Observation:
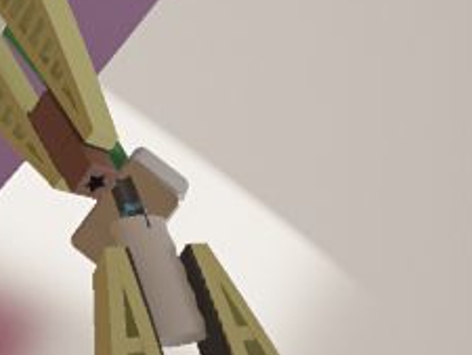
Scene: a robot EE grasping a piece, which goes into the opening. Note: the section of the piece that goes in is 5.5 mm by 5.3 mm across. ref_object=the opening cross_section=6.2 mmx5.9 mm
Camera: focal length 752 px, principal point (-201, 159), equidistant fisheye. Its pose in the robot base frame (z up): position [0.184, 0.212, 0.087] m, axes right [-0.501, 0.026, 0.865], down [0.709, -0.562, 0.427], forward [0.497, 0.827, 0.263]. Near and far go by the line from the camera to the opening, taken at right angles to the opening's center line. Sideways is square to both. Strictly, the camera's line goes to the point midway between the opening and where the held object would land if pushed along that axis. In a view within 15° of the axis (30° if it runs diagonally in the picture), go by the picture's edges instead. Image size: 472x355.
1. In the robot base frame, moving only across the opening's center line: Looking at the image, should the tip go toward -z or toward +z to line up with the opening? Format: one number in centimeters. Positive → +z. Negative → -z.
+1.2

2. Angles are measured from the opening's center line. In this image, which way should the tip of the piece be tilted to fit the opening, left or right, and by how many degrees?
Left, 8 degrees

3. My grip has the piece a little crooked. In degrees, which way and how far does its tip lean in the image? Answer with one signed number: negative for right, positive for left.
-8°

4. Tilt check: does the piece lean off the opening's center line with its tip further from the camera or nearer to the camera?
nearer

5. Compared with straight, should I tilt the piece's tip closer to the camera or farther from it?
Farther from the camera.

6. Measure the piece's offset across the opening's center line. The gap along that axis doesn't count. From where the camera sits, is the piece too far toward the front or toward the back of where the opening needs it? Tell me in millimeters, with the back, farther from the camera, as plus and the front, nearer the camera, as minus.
-16 mm

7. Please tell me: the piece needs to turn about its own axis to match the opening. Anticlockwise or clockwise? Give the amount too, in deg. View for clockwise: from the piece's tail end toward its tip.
Can't tell exactly from this view: somewhere between 43° clockwise and 11° clockwise. A closer look or another angle would help.

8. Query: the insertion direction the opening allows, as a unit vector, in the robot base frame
[0.00, 0.99, -0.13]

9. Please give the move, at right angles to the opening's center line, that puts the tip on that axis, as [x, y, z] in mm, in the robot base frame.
[10.7, 1.7, 12.4]
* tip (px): (122, 183)
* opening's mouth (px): (95, 183)
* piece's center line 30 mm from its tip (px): (166, 304)
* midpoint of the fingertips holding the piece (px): (150, 258)
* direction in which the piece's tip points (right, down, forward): [-0.01, -0.71, 0.70]
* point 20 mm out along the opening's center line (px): (128, 241)
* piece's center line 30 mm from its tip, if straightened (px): (185, 290)
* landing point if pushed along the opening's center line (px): (90, 131)
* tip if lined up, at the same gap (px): (125, 236)
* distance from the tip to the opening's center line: 1.6 cm
